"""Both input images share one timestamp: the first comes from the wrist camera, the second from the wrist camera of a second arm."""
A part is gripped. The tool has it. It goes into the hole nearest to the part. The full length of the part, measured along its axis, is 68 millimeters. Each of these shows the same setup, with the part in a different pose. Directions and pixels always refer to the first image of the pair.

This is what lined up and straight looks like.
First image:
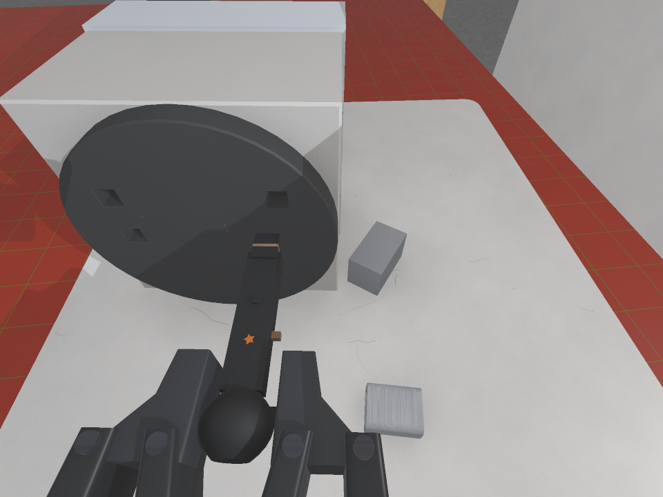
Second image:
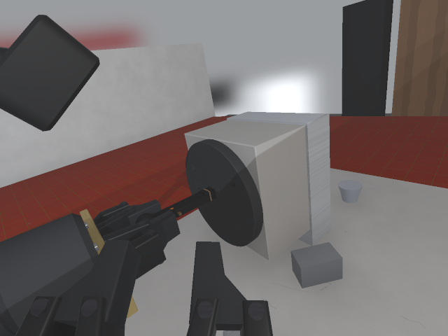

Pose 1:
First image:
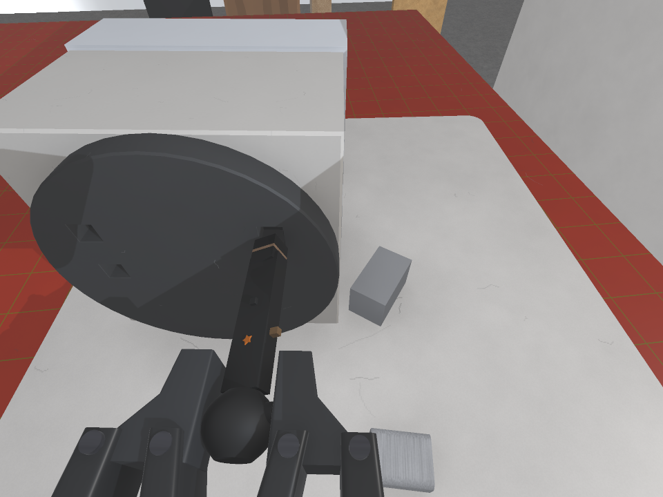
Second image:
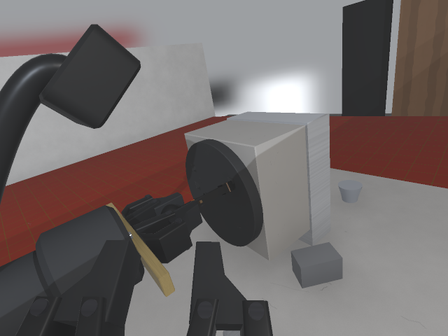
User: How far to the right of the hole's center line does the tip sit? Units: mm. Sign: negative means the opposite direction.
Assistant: +0.7
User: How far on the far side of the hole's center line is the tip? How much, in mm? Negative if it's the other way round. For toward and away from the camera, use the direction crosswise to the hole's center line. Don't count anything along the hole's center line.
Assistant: +2.1
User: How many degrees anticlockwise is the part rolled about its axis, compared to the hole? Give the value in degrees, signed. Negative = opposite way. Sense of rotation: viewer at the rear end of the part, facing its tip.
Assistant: +24.6
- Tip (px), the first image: [271, 243]
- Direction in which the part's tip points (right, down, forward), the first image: [0.02, -0.75, 0.66]
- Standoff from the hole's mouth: 1.7 mm

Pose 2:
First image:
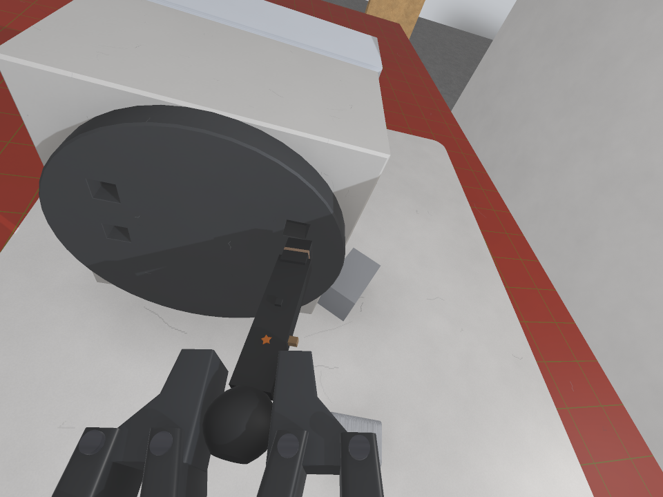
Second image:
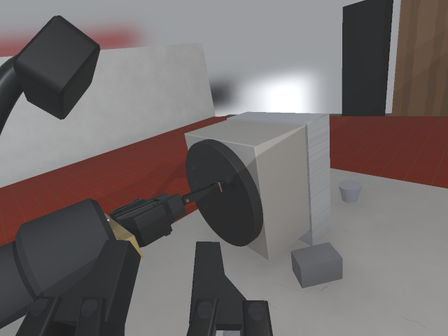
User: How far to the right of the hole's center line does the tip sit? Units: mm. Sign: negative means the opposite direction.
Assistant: +2.5
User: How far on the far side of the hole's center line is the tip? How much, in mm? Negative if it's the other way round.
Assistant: -2.4
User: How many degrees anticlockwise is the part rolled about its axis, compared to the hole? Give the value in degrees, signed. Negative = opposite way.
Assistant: +15.9
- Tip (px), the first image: [301, 246]
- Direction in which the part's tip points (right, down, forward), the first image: [0.19, -0.73, 0.66]
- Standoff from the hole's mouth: 10.2 mm

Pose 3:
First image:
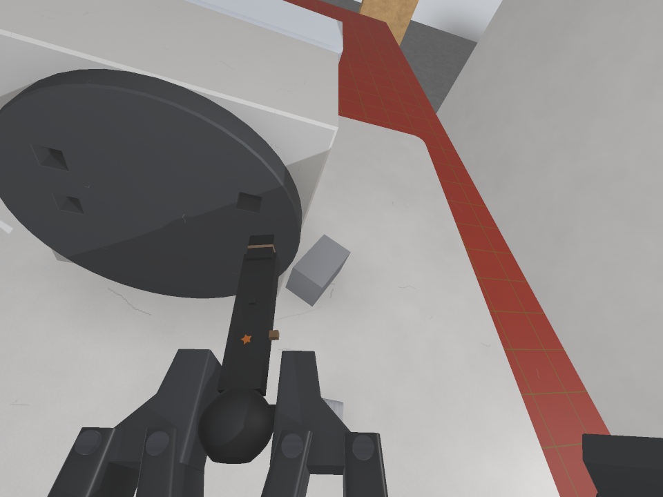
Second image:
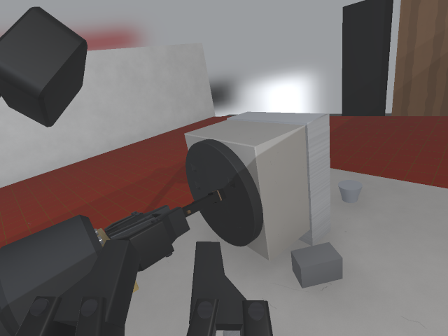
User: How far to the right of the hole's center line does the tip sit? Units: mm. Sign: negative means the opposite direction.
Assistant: +8.9
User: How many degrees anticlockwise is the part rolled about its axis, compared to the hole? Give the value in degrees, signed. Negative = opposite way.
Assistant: +21.3
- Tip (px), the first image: [264, 242]
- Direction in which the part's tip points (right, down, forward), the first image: [-0.01, -0.76, 0.65]
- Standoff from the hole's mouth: 18.2 mm
